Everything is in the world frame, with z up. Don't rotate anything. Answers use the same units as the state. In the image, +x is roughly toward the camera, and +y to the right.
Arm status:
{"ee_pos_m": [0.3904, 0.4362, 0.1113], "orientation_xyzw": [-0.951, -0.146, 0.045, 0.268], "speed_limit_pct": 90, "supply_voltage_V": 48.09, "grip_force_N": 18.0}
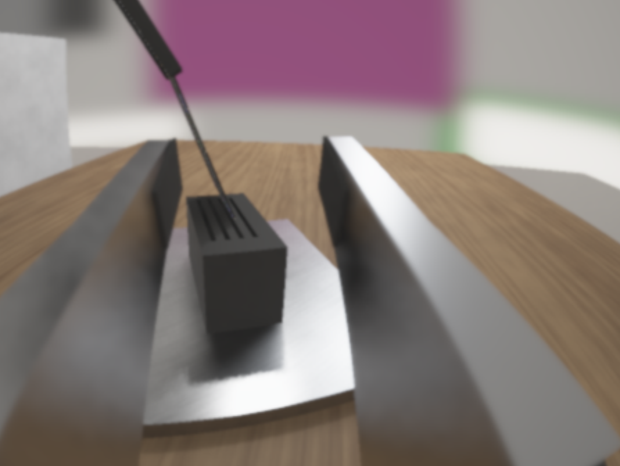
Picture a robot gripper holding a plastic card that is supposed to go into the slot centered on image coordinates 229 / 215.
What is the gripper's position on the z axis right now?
0.1113 m
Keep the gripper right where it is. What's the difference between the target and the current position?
[0.0000, 0.0000, 0.0000]
